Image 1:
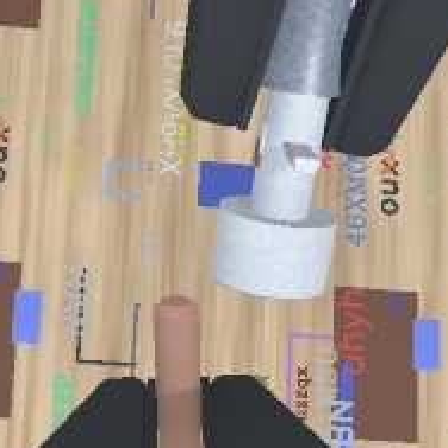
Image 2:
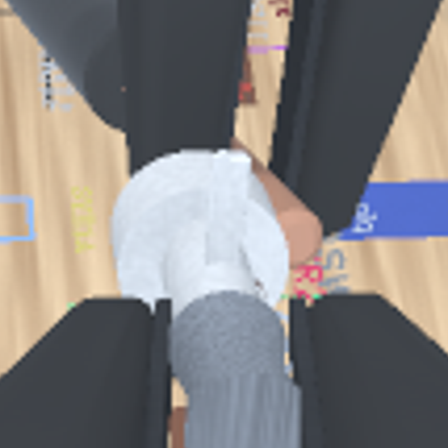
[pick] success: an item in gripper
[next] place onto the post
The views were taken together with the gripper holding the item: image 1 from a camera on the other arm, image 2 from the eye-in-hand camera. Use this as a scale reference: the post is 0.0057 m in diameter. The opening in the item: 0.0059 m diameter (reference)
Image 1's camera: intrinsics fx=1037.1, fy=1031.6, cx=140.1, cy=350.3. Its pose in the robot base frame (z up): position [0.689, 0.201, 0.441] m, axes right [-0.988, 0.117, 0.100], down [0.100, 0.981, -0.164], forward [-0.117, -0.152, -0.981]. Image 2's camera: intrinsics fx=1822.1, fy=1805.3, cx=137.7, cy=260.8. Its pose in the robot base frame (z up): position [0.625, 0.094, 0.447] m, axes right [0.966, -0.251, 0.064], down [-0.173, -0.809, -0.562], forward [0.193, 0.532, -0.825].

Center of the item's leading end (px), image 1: [266, 281]
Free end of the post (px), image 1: [175, 300]
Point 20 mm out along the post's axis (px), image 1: [171, 139]
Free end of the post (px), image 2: [296, 243]
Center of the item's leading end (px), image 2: [191, 225]
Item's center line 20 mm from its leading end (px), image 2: [221, 330]
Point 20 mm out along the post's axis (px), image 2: [379, 332]
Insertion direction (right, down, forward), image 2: [-0.24, -0.36, 0.90]
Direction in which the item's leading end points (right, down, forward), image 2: [-0.08, -0.41, 0.91]
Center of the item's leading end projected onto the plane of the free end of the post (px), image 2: [181, 212]
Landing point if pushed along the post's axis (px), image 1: [266, 307]

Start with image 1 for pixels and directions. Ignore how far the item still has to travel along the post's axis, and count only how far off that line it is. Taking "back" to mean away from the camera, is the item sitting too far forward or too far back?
too far forward

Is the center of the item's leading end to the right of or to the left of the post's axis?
Right

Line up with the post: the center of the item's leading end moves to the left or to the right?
Left

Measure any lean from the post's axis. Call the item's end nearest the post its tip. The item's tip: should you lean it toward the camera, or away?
away

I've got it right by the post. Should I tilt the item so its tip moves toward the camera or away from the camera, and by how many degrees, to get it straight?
Tip away from the camera, 3.7°
